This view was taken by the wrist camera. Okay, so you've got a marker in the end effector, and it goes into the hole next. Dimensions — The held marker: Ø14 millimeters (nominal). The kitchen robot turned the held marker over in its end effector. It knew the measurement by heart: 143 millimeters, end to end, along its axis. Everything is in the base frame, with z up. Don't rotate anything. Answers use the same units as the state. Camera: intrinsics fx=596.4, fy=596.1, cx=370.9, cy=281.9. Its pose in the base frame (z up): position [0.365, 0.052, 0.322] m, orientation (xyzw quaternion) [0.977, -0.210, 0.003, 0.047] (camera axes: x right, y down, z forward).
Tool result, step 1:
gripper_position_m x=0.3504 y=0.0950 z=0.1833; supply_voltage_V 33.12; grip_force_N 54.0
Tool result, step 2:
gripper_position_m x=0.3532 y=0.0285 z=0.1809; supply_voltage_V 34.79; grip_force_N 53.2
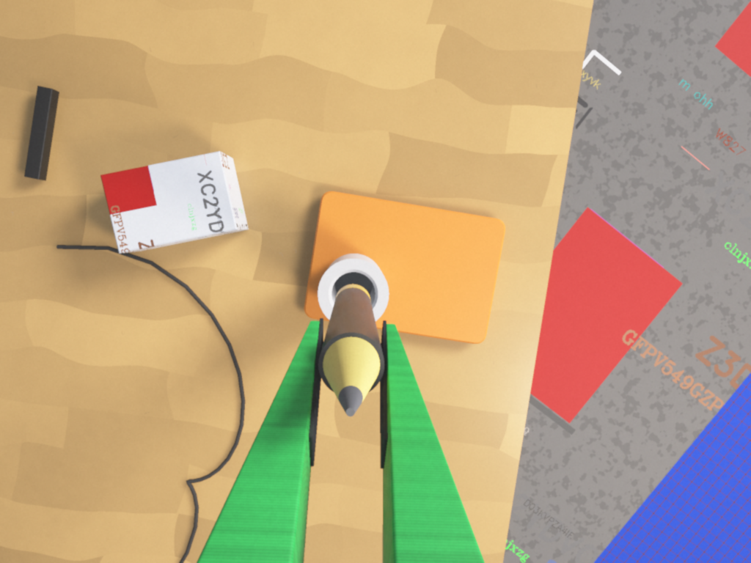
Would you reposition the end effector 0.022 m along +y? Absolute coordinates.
x=0.3532 y=0.0505 z=0.1809
